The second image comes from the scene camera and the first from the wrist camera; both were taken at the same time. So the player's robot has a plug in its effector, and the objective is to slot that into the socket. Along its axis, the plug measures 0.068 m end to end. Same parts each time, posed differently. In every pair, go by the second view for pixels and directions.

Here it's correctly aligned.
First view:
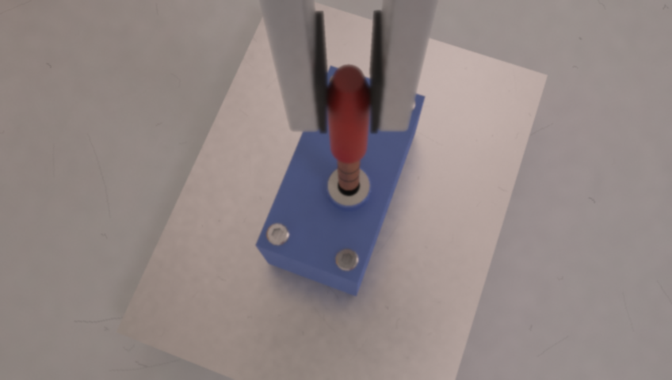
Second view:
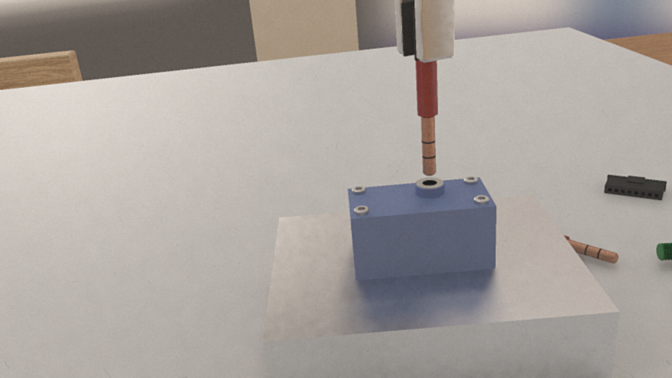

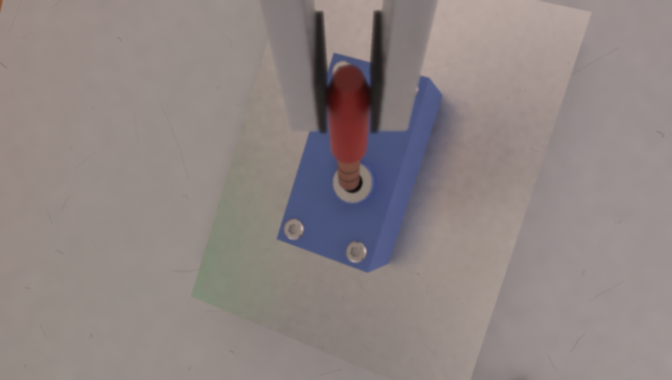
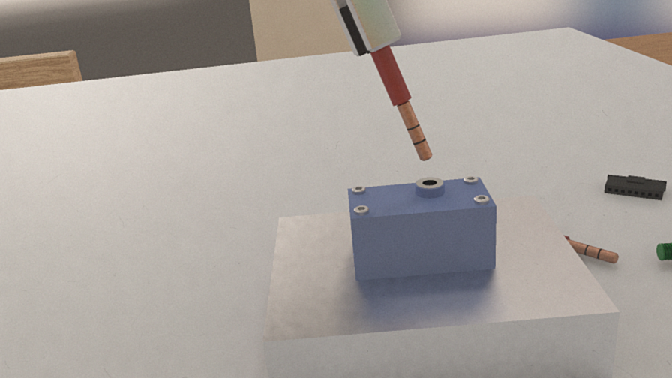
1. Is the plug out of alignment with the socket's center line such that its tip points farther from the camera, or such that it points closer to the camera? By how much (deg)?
7 deg closer

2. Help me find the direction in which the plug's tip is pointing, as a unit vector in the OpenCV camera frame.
[0.42, 0.88, 0.22]

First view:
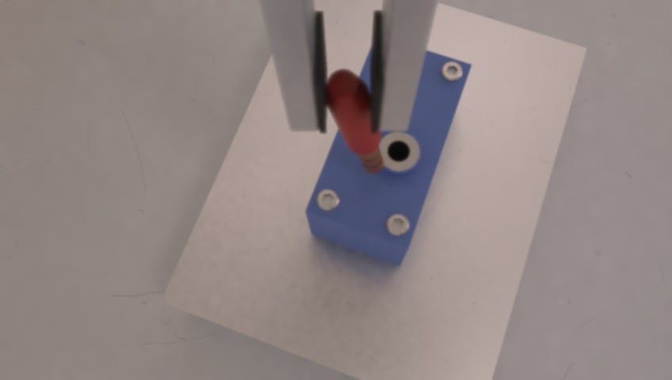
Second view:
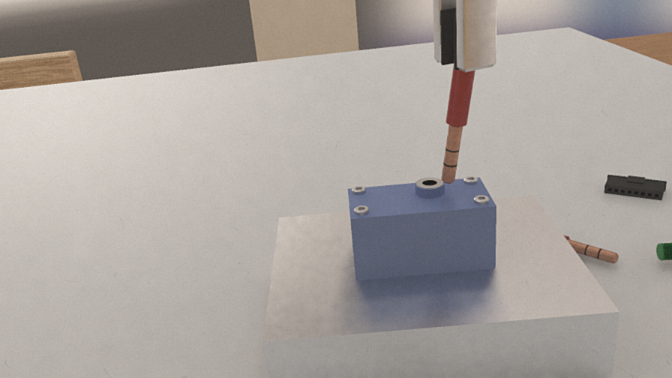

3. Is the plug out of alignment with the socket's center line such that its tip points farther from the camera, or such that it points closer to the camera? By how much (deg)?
4 deg farther

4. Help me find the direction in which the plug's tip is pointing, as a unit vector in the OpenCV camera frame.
[-0.04, 0.87, 0.49]

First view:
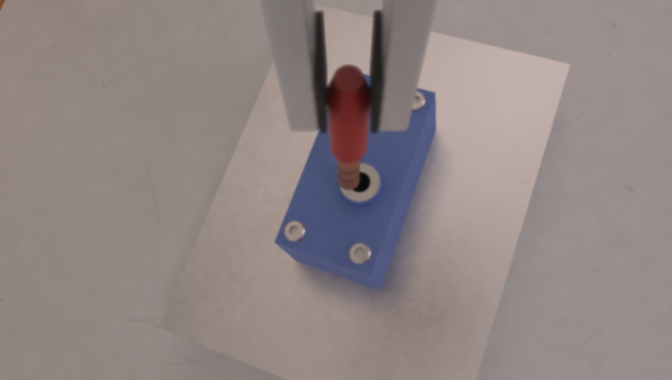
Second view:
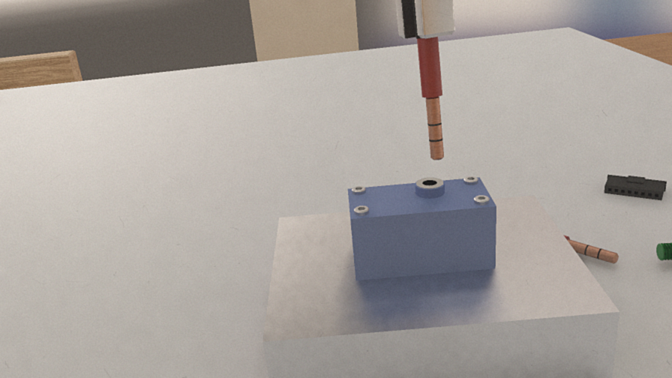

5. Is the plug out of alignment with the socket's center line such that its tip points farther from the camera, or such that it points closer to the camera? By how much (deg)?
7 deg closer

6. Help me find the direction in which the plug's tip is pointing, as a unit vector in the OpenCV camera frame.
[0.13, 0.95, 0.28]
